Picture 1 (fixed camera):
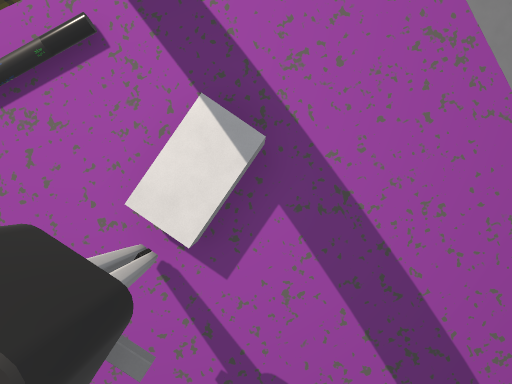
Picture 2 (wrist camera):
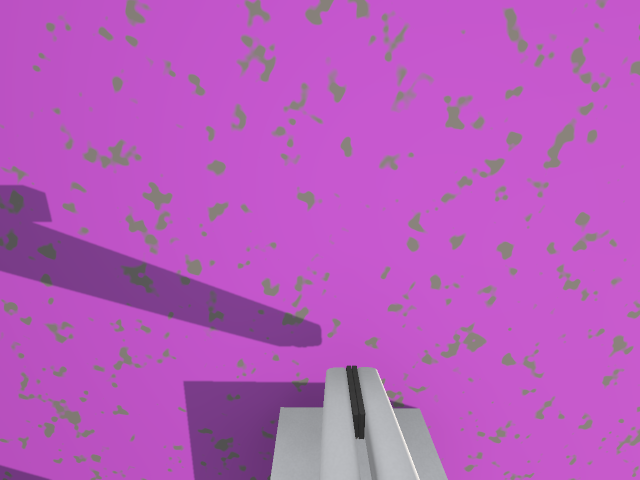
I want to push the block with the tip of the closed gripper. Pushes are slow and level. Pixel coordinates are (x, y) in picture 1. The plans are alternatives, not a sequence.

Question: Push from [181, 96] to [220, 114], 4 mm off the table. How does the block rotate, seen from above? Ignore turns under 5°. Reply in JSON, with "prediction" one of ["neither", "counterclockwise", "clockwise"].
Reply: {"prediction": "clockwise"}

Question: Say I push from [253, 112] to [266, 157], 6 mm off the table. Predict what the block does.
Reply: It slides, and turns clockwise by about 15° (seen from above).

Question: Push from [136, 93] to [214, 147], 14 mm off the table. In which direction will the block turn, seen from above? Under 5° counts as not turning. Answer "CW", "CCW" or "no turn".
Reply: CW

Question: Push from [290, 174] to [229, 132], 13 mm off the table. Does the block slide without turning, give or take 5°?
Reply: No

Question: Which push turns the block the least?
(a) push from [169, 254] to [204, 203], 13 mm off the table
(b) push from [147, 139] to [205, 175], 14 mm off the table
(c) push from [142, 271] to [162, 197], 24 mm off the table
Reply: (b)

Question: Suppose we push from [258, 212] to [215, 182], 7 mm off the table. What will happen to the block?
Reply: It slides along with almost no turn.

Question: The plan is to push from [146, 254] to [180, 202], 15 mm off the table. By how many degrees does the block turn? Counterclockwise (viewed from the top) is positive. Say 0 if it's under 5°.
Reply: 0

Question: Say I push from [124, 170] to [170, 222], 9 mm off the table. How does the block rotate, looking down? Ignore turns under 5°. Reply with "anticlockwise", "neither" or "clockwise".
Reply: anticlockwise

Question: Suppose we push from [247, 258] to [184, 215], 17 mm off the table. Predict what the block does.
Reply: It slides, and turns clockwise by about 20° (seen from above).
